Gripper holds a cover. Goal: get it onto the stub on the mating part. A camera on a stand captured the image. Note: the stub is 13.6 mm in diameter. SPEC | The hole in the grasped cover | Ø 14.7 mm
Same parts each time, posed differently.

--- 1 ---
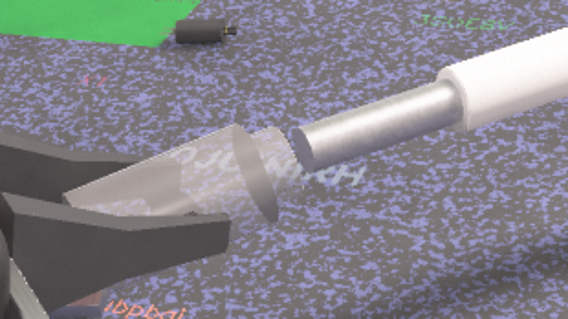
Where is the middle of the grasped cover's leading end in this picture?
[286, 161]

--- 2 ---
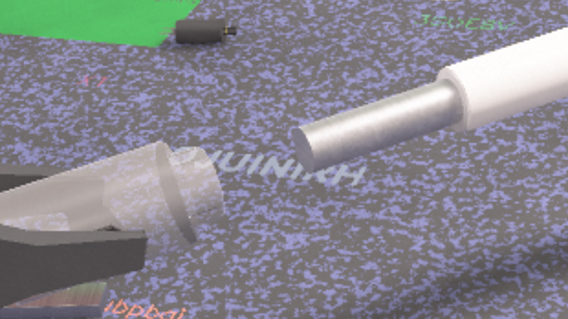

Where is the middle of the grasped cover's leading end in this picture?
[209, 182]

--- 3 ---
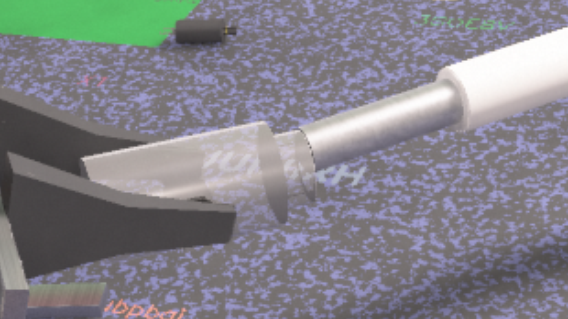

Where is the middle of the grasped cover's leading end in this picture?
[305, 166]
